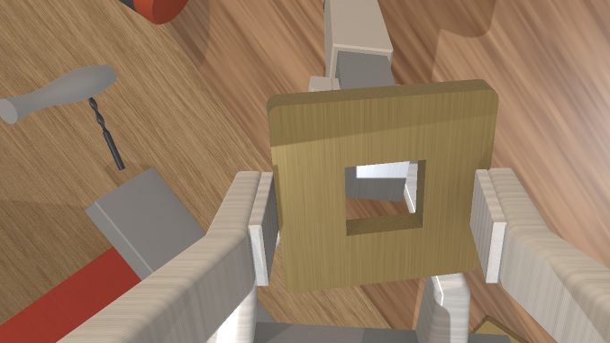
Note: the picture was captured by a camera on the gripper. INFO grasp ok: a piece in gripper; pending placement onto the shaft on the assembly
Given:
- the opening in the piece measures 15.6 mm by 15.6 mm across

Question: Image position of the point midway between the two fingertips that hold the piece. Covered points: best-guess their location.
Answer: (374,198)
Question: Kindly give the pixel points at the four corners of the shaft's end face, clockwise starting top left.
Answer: (345,138), (412,144), (401,201), (338,196)
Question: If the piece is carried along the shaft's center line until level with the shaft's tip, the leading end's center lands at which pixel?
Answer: (376,166)
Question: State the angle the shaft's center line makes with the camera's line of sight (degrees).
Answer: 29.5
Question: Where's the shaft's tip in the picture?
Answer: (374,171)
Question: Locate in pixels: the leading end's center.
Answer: (379,184)
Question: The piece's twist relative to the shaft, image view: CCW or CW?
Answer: CCW
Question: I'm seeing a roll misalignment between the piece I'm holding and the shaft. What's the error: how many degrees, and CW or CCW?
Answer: 7.8° CCW
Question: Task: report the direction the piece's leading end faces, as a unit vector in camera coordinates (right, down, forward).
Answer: [-0.17, -0.53, 0.83]
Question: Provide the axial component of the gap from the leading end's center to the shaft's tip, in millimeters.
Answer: 7.4
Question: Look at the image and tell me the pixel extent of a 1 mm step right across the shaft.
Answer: 4.7
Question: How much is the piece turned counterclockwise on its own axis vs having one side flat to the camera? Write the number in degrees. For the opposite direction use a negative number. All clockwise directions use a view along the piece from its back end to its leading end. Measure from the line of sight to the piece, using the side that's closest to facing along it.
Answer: -19.1
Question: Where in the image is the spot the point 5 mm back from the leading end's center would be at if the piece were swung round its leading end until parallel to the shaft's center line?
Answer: (381,197)
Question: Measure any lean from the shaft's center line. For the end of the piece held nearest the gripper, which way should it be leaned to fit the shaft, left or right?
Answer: left
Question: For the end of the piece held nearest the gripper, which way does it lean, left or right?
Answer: right
